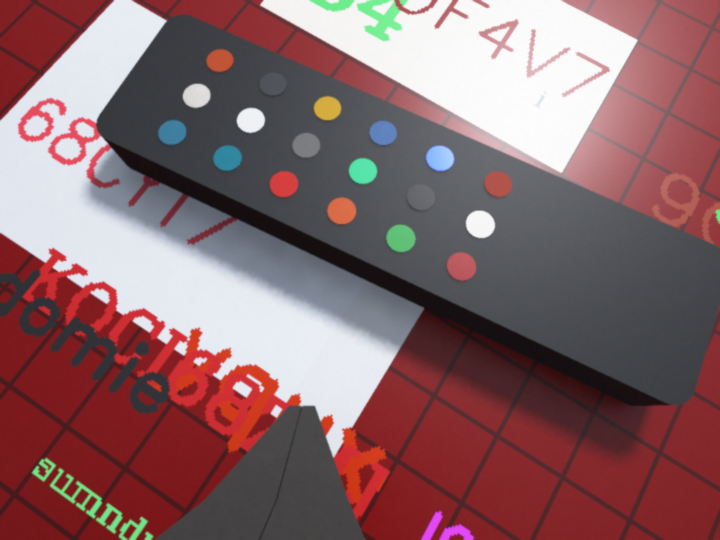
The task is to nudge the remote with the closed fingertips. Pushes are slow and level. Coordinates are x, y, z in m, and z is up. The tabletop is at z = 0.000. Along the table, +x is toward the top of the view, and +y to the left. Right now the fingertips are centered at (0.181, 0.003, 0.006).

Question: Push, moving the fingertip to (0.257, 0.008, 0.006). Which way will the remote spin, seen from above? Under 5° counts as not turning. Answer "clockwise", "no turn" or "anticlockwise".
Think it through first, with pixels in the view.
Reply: The push goes from (302, 439) to (293, 149).
In the view, it goes mostly up.
The center of mass is at (402, 204). Projected to the push's height, it's at (401, 208).
The push's line passes left of the center of mass.
Pushing up, left of the center of mass, turns it clockwise.
Answer: clockwise

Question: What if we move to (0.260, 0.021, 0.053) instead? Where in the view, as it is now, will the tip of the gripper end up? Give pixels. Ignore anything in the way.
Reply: (199, 10)

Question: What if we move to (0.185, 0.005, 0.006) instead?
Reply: (293, 419)

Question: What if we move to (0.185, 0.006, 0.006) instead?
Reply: (292, 421)

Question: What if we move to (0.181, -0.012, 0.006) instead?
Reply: (363, 439)
